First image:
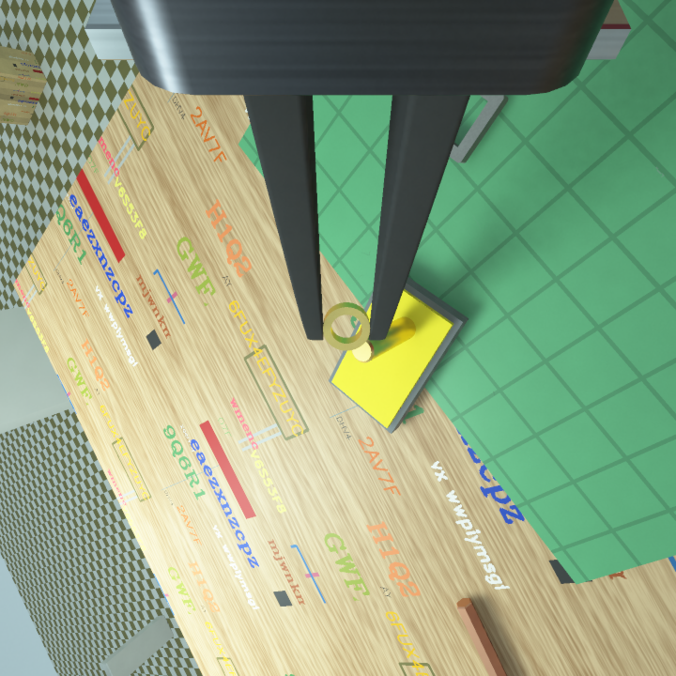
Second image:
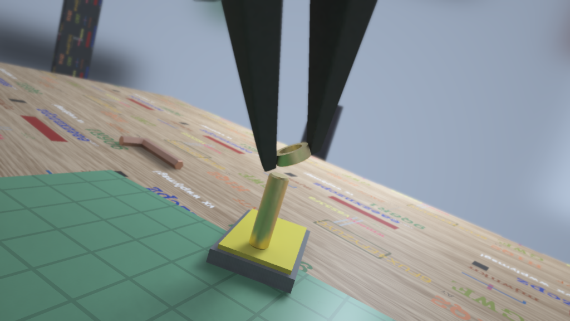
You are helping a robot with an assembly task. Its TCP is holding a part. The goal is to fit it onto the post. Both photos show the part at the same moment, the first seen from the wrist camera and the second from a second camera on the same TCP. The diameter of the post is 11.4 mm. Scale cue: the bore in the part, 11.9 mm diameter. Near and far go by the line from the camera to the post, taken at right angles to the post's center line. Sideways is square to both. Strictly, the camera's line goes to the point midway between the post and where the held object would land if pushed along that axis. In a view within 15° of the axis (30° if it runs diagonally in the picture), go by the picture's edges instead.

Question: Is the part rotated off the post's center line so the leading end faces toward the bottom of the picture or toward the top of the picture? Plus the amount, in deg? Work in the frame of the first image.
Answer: 22 deg up
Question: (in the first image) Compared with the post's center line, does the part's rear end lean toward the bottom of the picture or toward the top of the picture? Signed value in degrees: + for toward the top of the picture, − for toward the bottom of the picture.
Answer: -22
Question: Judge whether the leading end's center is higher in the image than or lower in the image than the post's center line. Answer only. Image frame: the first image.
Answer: Higher
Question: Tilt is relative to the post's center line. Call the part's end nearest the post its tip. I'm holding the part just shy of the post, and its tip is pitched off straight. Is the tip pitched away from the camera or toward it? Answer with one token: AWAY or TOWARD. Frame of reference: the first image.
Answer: AWAY
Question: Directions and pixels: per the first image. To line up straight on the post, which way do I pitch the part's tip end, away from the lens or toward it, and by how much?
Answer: Toward the lens, 27°
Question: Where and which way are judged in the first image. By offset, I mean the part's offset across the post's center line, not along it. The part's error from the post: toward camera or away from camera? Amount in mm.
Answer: Toward camera, 8 mm.
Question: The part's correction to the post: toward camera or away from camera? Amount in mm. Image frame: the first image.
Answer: Away from camera, 8 mm.
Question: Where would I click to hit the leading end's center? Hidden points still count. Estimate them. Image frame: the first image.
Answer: [346, 323]
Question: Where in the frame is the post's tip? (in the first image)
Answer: [361, 350]
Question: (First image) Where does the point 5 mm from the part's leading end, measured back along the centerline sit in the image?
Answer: [346, 328]
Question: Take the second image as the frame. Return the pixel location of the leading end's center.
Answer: [294, 159]
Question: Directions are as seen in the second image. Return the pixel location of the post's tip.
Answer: [279, 175]
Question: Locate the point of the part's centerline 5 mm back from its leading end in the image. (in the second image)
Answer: [291, 150]
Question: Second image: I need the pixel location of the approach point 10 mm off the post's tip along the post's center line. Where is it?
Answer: [285, 157]
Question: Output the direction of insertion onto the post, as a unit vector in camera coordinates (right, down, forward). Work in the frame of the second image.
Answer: [-0.29, 0.94, 0.18]
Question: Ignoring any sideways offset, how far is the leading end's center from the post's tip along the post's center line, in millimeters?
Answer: 13 mm
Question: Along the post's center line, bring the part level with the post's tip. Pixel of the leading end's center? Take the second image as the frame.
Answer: [286, 183]
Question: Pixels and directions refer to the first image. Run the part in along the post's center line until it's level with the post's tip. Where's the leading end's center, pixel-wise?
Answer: [363, 316]
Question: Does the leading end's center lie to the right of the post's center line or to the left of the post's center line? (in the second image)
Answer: Right
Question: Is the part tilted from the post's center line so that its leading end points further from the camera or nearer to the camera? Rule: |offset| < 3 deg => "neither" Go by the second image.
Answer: Further
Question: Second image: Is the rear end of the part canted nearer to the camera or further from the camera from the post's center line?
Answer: Nearer
